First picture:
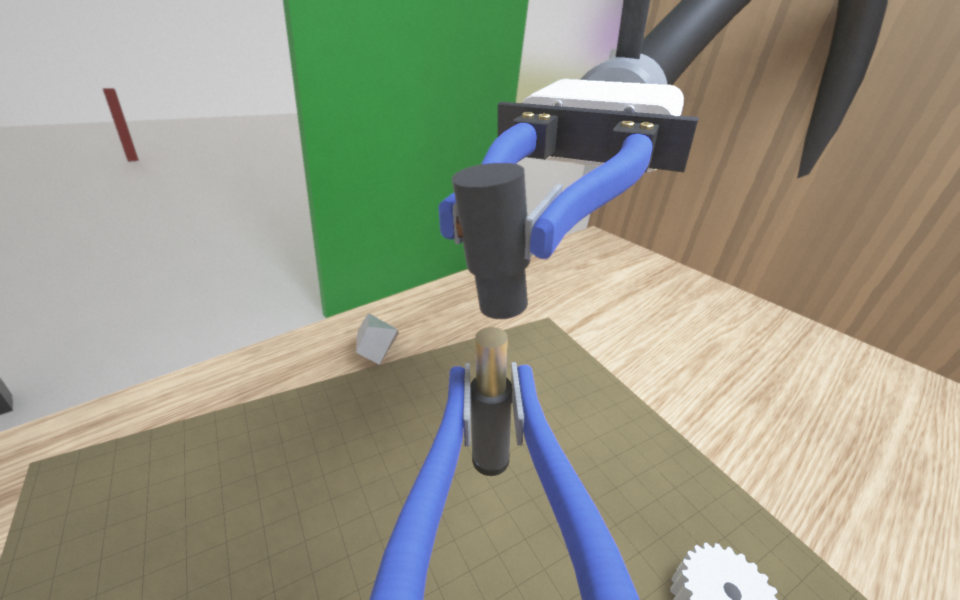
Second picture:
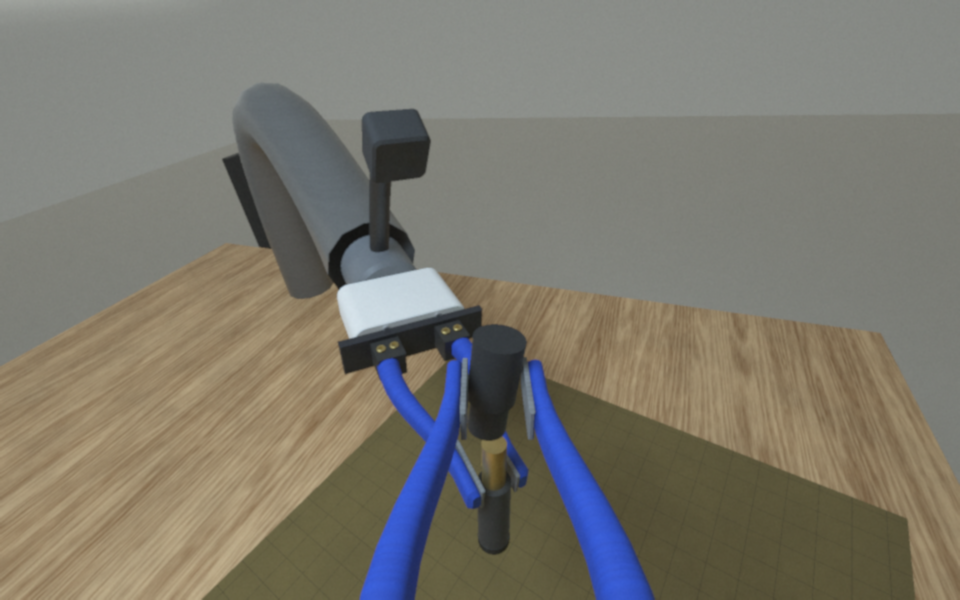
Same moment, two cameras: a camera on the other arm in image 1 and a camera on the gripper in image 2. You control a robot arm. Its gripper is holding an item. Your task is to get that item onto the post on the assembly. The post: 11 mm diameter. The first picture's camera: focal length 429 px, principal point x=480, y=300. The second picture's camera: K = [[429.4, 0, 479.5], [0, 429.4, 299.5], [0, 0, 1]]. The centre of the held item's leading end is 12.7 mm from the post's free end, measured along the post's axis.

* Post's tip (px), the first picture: x=491, y=337
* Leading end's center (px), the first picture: x=503, y=305
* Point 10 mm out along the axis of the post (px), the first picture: x=491, y=313
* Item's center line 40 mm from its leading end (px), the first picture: x=489, y=186
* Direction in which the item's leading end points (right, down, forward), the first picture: [0.13, 0.82, 0.55]
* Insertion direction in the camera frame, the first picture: [0.01, 0.82, 0.58]
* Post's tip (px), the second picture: x=494, y=443
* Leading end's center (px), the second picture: x=486, y=426
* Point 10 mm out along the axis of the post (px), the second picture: x=494, y=426
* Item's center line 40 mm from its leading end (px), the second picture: x=498, y=346
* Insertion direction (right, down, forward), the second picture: [0.01, 0.87, 0.49]
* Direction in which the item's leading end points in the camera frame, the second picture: [-0.10, 0.88, 0.47]
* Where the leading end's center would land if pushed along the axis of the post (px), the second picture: x=486, y=448
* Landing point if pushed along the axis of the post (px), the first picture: x=502, y=335
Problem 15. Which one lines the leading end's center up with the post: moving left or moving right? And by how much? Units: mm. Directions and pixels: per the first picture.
Left, 3.9 mm
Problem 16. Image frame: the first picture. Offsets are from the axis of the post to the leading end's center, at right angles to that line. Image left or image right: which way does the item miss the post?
Image right
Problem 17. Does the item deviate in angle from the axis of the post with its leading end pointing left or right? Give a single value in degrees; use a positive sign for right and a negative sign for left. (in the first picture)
7
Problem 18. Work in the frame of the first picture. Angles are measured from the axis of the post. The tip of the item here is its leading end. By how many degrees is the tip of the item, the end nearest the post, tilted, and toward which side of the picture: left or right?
7° to the right
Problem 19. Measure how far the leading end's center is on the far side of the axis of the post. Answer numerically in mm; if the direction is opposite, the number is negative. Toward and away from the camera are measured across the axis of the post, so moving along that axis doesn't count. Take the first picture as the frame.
1.1
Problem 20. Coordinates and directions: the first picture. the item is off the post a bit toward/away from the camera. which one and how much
away, 1.1 mm
